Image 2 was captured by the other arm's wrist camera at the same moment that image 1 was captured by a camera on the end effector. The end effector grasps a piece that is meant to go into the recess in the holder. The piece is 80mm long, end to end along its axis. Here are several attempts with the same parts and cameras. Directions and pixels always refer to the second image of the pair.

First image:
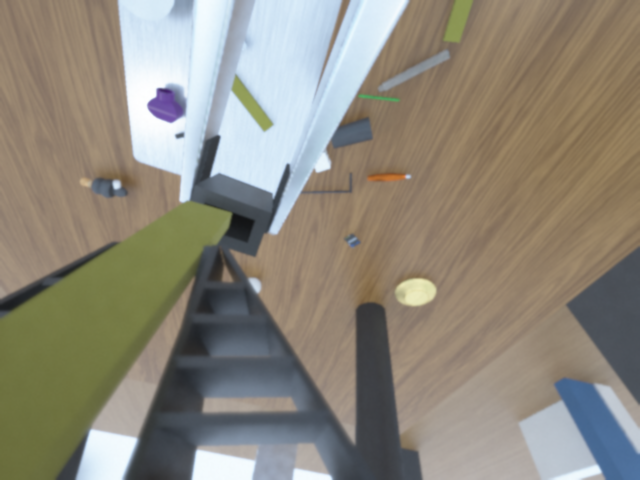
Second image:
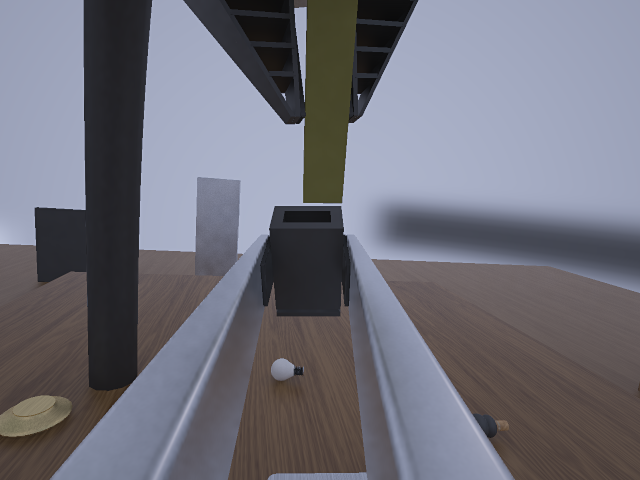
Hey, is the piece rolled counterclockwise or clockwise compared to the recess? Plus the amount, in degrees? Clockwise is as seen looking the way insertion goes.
Counterclockwise, 4.3°
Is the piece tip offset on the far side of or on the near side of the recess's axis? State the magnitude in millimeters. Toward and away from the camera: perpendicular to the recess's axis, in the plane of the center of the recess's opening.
Near side, 4.0 mm
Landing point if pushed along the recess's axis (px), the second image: (322, 221)
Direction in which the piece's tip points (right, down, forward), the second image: [-0.04, 0.88, 0.48]

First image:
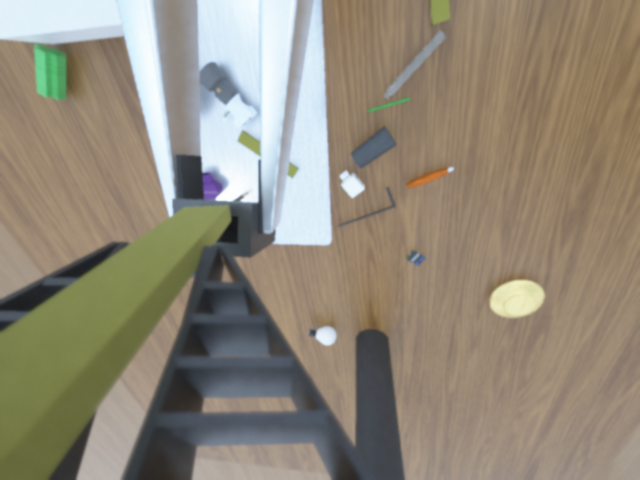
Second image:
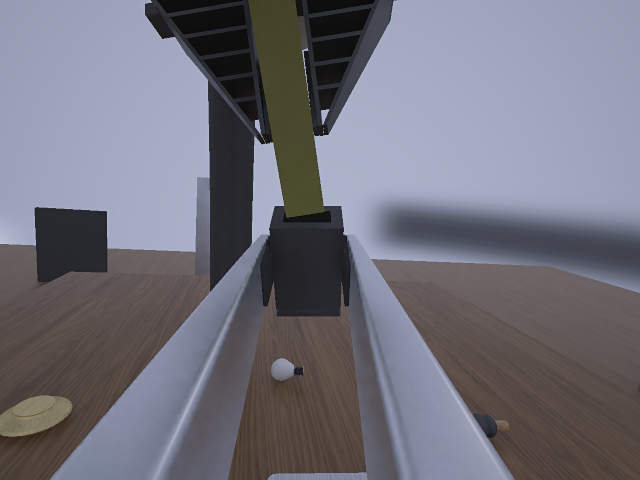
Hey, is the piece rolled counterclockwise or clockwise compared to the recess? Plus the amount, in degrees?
Counterclockwise, 5.5°
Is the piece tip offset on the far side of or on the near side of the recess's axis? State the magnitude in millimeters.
Near side, 5.2 mm
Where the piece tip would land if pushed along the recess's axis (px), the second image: (305, 223)
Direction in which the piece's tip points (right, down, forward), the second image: [0.14, 0.94, 0.32]

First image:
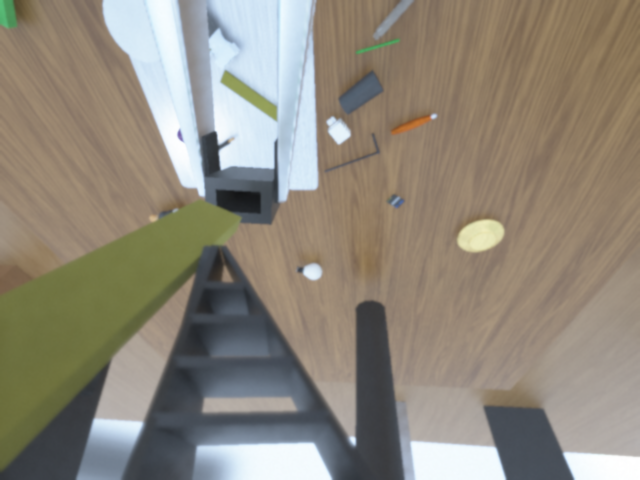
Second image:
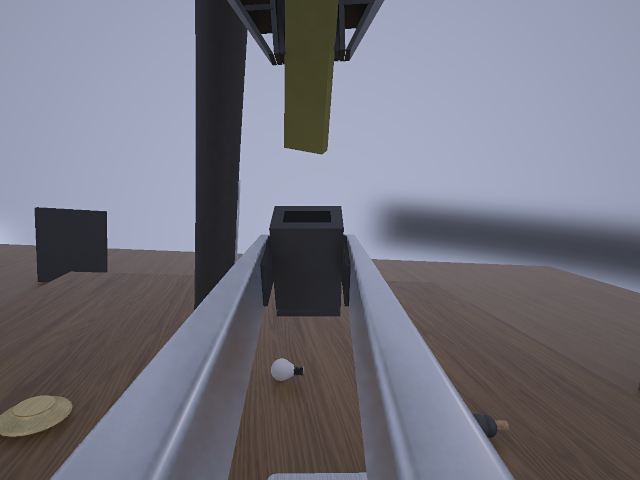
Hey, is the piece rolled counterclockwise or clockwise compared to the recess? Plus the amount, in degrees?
Clockwise, 20.5°
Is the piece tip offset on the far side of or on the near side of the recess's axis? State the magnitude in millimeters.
Near side, 1.7 mm
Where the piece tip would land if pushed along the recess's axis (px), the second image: (307, 218)
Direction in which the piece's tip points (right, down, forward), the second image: [-0.06, 0.85, 0.53]

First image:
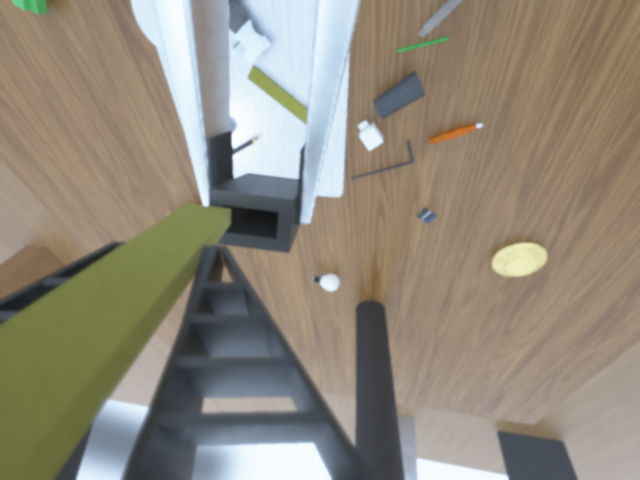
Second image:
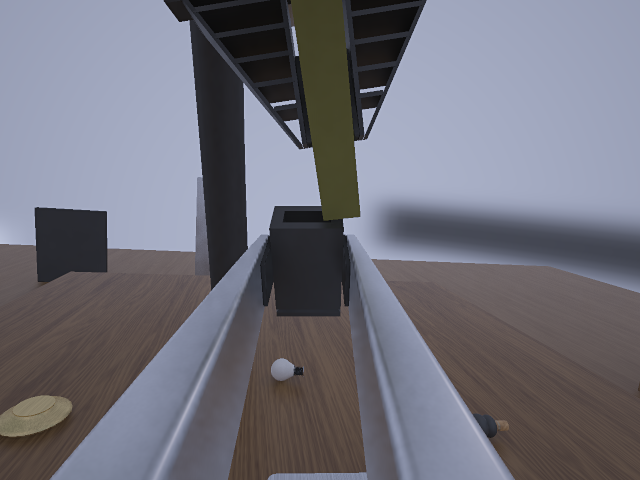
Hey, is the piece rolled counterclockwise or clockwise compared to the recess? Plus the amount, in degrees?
Clockwise, 2.1°
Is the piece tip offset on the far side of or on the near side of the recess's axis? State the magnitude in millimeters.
Near side, 1.2 mm
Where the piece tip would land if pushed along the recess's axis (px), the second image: (341, 218)
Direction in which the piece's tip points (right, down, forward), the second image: [0.13, 0.84, 0.52]
